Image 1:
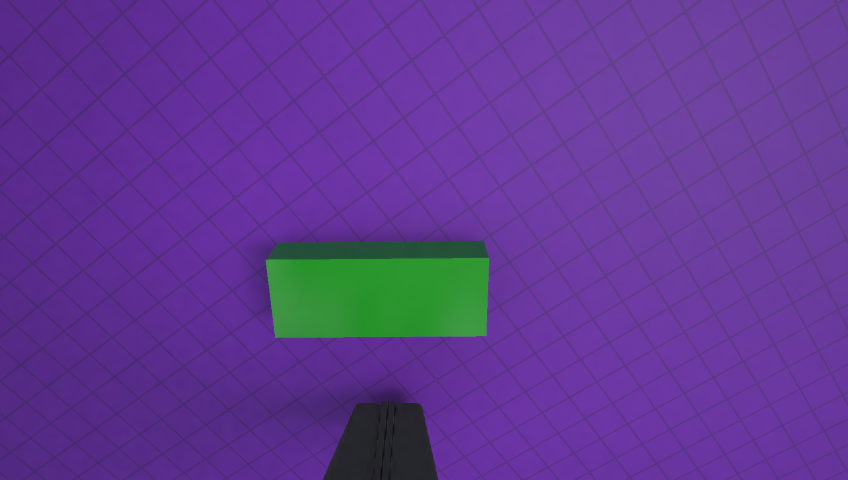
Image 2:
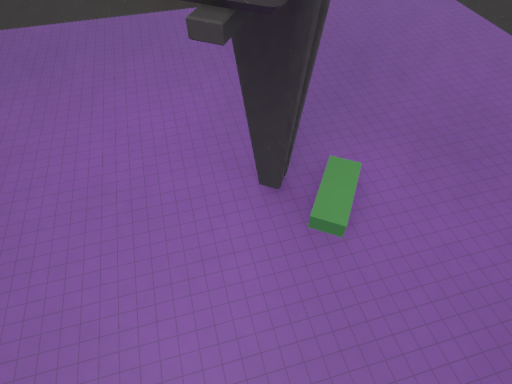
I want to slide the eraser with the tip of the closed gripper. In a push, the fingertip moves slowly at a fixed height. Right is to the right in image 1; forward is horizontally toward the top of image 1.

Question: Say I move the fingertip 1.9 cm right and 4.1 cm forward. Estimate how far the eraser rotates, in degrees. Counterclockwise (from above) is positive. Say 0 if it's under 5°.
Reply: 32

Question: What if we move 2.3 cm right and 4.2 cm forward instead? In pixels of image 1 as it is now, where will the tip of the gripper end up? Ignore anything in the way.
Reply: (474, 283)

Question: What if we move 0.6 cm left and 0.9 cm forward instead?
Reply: (368, 393)
